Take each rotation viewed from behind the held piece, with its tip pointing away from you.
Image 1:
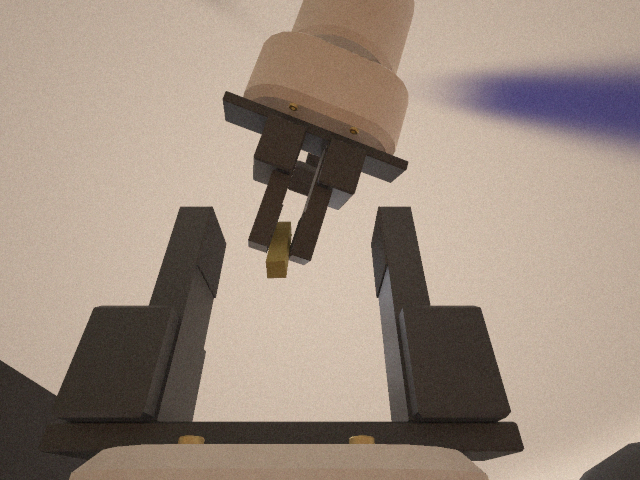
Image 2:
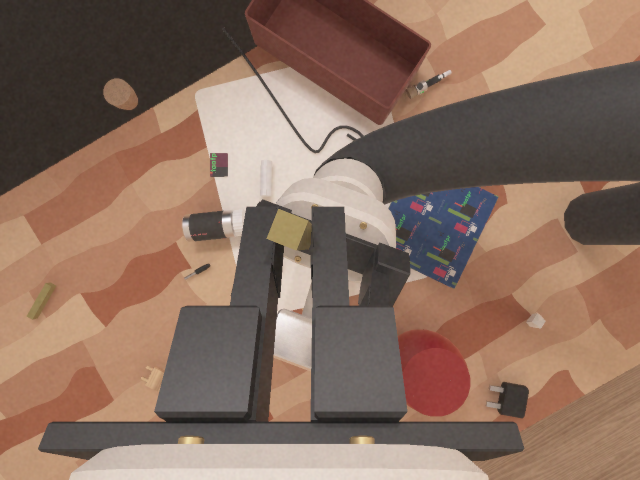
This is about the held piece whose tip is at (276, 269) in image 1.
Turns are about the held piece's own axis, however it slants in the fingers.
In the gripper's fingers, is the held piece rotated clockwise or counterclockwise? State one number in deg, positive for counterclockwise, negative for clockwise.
-22
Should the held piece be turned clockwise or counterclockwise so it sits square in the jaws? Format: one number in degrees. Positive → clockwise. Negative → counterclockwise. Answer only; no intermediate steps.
-22
